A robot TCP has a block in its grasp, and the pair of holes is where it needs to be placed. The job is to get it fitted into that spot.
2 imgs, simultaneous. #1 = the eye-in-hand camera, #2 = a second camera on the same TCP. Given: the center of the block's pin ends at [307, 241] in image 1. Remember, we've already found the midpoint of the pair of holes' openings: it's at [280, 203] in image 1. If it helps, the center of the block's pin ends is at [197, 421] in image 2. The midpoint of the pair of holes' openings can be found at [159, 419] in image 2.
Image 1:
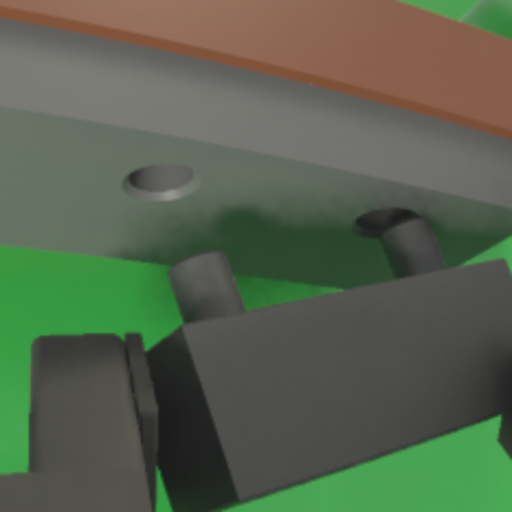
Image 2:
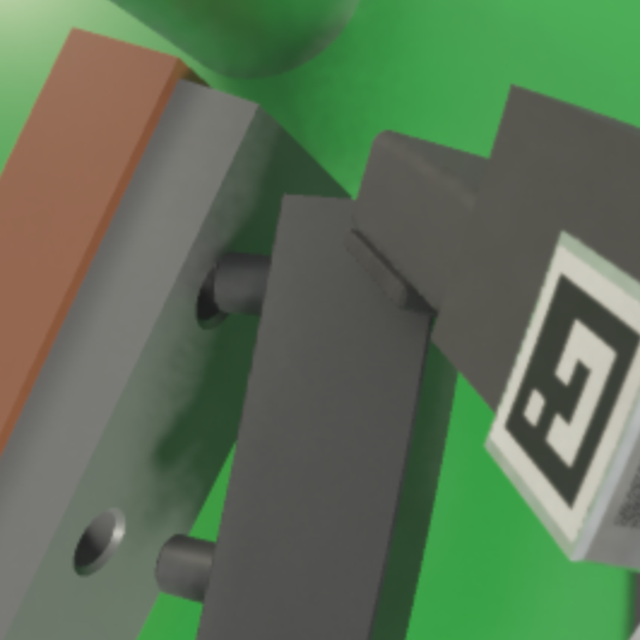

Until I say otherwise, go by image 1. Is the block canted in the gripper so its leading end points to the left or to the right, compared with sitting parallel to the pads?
left
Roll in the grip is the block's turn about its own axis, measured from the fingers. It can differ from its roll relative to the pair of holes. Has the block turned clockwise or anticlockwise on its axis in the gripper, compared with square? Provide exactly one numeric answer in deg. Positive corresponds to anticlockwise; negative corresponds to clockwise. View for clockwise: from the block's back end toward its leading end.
-21
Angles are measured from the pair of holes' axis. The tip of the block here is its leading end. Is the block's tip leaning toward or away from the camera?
It's leaning toward the camera.
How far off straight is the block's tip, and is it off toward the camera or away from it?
10°, toward the camera
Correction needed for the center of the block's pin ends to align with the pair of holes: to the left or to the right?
left
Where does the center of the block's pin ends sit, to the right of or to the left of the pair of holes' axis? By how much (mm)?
3.2 mm right
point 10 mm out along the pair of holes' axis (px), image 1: [288, 265]
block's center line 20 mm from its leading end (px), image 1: [353, 369]
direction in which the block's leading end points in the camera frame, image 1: [-0.30, -0.94, 0.17]
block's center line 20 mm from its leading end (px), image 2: [331, 444]
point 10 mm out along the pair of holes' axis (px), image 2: [214, 449]
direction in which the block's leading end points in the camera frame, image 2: [-0.82, -0.16, 0.55]
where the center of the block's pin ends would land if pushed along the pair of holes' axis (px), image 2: [160, 401]
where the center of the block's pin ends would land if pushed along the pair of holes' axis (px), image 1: [301, 200]
